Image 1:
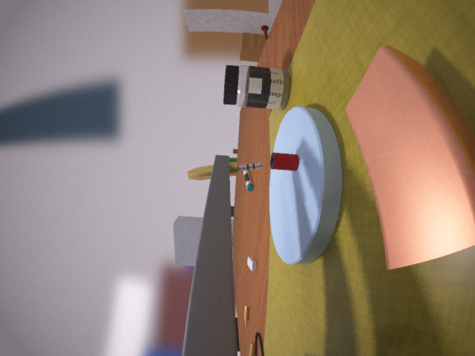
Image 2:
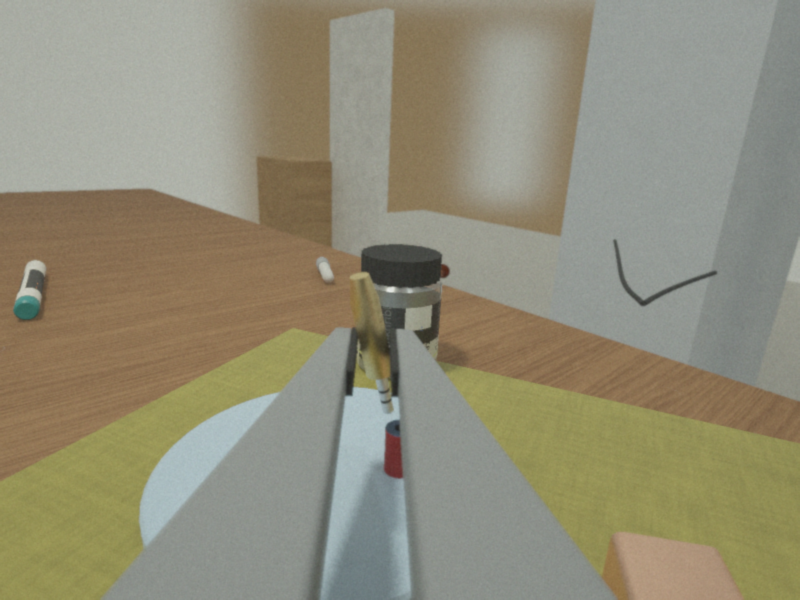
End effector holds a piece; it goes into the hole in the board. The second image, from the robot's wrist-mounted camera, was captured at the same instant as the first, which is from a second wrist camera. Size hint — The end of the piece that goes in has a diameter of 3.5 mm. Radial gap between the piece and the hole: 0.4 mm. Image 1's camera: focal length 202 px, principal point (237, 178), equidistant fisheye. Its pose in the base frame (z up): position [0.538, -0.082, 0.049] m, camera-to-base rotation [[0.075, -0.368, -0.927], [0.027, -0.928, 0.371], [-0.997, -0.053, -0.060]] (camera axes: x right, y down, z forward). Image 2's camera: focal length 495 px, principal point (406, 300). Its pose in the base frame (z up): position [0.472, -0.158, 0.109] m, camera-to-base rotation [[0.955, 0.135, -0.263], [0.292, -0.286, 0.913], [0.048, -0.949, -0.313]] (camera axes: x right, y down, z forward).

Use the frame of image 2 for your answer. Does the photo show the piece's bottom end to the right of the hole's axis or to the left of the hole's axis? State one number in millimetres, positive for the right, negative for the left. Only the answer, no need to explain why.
-4.1
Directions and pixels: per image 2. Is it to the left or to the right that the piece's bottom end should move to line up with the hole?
right
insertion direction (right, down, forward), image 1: [1.00, 0.05, 0.06]
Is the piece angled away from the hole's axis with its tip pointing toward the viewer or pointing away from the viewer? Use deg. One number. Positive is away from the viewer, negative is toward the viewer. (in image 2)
3.4
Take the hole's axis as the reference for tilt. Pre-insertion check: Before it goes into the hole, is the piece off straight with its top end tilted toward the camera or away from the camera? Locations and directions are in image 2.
Its top end is tilted 3.4° toward the camera.
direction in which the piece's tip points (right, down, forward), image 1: [0.99, -0.13, -0.07]
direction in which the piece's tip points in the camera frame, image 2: [0.17, 0.92, 0.36]
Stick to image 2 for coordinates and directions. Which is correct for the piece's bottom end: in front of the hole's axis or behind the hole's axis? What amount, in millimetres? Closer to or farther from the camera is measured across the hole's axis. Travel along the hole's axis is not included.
0.3 mm in front
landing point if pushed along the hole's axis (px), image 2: (388, 428)
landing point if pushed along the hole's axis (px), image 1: (270, 165)
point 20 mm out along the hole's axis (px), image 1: (238, 158)
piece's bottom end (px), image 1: (261, 165)
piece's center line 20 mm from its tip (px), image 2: (376, 354)
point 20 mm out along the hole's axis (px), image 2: (404, 369)
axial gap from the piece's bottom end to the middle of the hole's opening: 5.7 mm
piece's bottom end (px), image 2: (388, 412)
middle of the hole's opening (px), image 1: (272, 160)
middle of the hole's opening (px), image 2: (401, 428)
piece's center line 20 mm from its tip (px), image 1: (228, 169)
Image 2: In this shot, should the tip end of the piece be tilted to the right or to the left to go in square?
It should be tilted to the left.
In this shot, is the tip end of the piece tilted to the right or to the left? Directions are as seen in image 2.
It's tilted to the right.
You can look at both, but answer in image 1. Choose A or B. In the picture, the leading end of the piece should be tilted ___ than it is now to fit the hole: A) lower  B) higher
A
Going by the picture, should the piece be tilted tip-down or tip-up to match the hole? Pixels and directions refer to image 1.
tip-down
